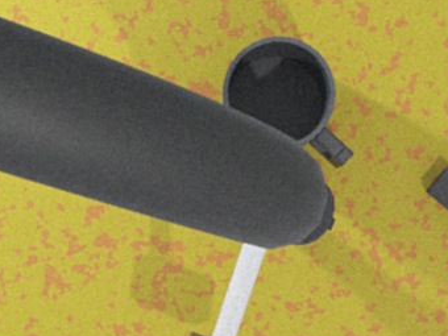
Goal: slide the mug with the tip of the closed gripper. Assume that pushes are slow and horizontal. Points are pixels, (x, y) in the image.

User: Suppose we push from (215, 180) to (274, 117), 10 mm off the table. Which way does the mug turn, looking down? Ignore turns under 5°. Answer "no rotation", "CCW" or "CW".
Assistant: no rotation
